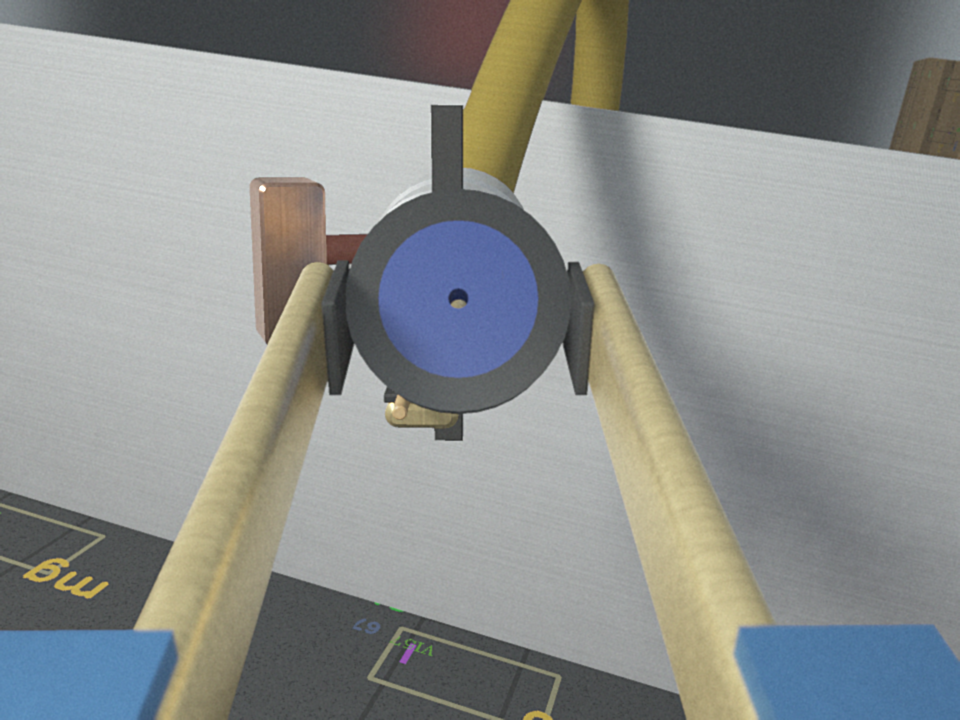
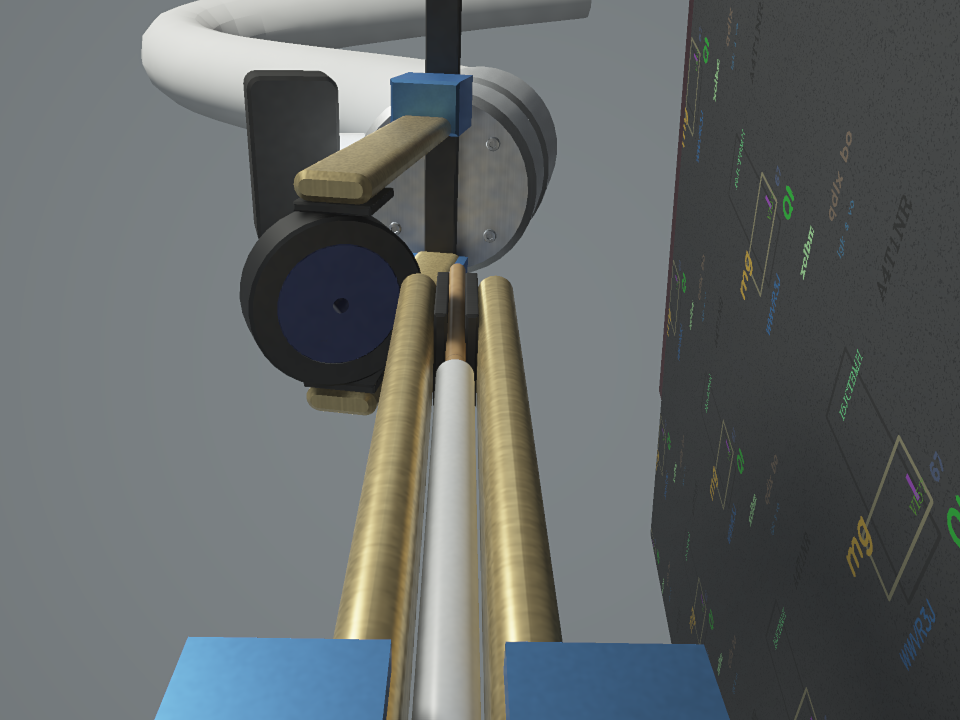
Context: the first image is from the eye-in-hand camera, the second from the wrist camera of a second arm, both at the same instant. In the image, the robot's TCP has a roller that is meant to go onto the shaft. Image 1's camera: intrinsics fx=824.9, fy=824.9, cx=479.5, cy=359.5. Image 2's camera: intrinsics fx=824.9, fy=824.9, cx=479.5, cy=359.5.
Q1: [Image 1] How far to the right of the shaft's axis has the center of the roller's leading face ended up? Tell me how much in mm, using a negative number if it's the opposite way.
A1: 6.7
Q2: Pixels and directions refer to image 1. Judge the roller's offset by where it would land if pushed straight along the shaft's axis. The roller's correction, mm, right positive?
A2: -6.7 mm
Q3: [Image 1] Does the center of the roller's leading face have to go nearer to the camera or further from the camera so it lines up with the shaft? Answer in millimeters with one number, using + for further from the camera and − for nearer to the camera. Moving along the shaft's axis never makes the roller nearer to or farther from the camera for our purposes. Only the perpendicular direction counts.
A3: 29.1
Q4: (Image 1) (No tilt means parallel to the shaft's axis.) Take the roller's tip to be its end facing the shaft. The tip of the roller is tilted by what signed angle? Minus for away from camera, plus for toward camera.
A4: -24°
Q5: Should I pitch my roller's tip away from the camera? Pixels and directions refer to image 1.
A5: No.
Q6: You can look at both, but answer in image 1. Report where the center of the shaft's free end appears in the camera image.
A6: [399, 413]
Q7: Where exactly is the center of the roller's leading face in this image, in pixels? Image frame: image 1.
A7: [459, 309]
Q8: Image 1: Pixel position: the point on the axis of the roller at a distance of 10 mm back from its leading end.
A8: [458, 300]
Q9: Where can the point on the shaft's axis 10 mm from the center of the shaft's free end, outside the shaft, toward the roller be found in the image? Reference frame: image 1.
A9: [394, 430]
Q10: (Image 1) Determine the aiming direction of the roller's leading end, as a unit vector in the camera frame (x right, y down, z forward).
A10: [-0.01, 0.12, 0.99]
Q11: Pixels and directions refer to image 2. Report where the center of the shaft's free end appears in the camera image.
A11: [457, 270]
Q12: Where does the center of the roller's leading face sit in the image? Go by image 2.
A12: [341, 305]
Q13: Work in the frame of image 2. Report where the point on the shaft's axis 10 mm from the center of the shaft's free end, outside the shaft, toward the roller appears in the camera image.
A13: [458, 254]
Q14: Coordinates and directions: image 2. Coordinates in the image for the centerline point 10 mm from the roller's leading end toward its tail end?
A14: [329, 291]
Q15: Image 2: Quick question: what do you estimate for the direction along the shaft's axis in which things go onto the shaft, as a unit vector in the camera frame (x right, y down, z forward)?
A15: [0.02, 0.44, -0.90]
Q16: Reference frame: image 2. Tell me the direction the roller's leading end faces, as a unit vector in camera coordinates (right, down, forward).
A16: [0.42, 0.39, -0.82]
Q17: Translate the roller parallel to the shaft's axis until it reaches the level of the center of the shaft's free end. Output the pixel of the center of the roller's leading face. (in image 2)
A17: [333, 326]
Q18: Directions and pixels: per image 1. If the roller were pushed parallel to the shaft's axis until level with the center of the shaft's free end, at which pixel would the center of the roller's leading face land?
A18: [461, 296]
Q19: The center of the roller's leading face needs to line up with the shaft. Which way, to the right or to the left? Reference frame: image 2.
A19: Right
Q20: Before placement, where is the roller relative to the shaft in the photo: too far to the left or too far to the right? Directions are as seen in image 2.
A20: It's too far to the left.
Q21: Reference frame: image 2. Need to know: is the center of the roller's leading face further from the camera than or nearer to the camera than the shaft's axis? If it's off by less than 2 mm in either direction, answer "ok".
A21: Further
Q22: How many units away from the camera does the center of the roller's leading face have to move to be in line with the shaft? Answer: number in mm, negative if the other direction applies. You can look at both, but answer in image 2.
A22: -18.6
